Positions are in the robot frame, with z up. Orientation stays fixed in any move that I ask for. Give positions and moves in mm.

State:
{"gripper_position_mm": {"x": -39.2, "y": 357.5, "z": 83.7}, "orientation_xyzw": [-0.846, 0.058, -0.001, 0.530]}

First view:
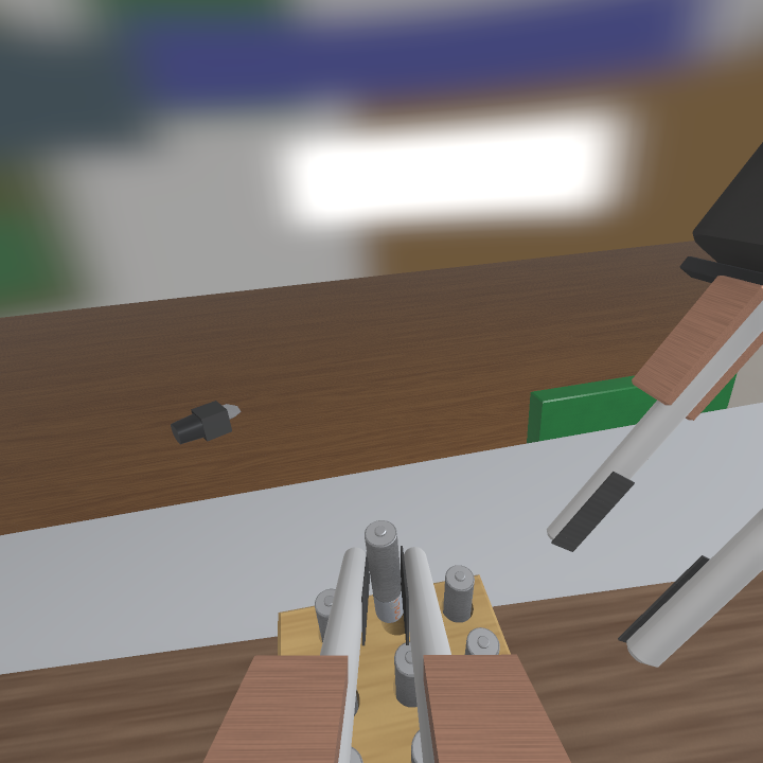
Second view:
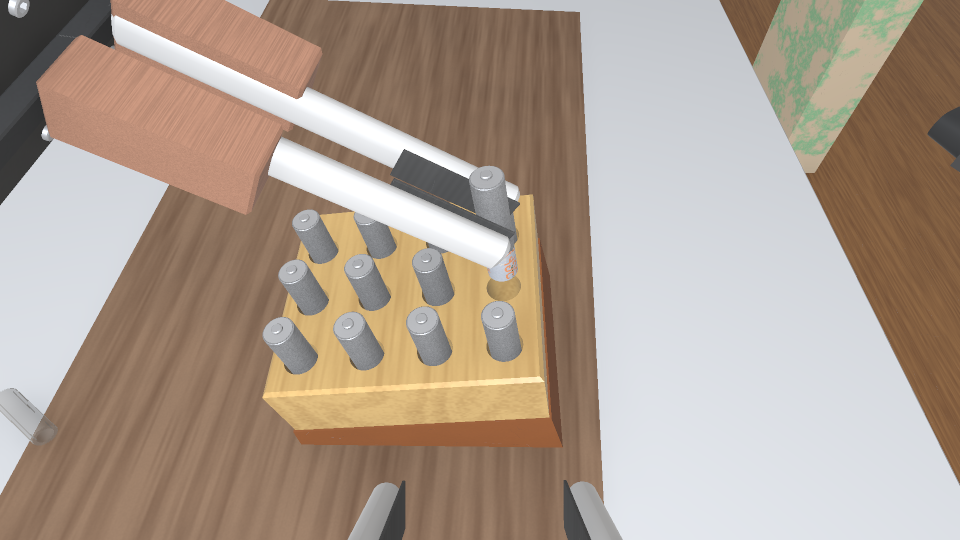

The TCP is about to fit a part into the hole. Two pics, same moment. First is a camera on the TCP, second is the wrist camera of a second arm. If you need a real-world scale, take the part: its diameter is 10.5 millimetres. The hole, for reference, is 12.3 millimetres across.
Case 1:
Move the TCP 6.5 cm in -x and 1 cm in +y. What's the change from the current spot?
{"x": -65.0, "y": 10.0, "z": 0.0}
